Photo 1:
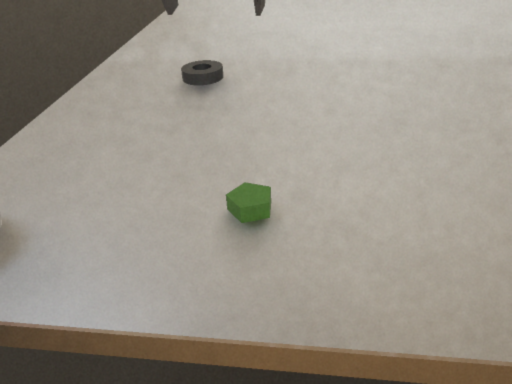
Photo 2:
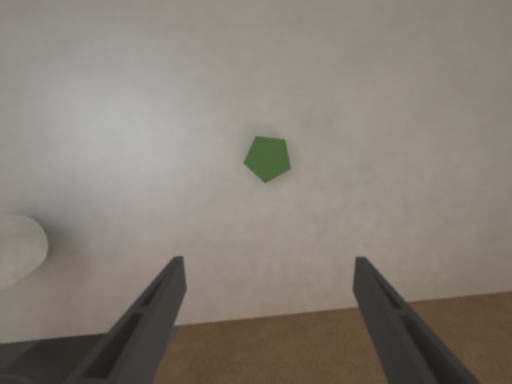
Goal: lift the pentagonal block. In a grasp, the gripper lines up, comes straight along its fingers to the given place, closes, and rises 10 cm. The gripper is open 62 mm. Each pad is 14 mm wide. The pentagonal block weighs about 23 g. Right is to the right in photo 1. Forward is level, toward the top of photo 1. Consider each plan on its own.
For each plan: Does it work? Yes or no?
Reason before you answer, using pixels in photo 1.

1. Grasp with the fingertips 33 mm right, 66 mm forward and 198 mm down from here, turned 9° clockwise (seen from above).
Open fingertips: (243, 186) and (298, 197)
Their height above the table: 7 mm
Way in: clear.
The fingers overlap it by 13 mm from their tips.
They meet a corner or a slope.
That's too steep for friction to hold.
Answer: No

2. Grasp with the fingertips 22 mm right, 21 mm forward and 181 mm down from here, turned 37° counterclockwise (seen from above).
Open fingertips: (228, 211) and (289, 195)
Their height above the table: 24 mm
Way in: clear.
Between the pads: nothing. They close 7 mm short of it.
Answer: No

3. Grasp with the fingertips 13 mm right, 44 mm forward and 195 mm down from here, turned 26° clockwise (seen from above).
Open fingertips: (228, 191) and (274, 212)
Their height above the table: 11 mm
Way in: clear.
The fingers overlap it by 9 mm from their tips.
Width at the pads: 43 mm
Once gripped, the pads press on it head-on.
Weight: about 23 g
Center of mass: (250, 202)
The pads can hold that.
Answer: Yes

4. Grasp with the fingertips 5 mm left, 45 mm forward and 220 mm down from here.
Open fingertips: (206, 219) and (264, 225)
Their height above the table: -15 mm
Way in: a finger hits the pentagonal block at (259, 204).
Answer: No

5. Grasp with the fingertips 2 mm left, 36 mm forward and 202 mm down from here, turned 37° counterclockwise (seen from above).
Open fingertips: (206, 221) and (265, 204)
Their height above the table: 4 mm
Way in: a finger hits the pentagonal block at (269, 198).
Answer: No

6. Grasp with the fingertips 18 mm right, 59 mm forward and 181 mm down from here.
Open fingertips: (226, 179) and (285, 184)
Their height above the table: 24 mm
Way in: clear.
Between the pads: nothing. They close 4 mm short of it.
Answer: No
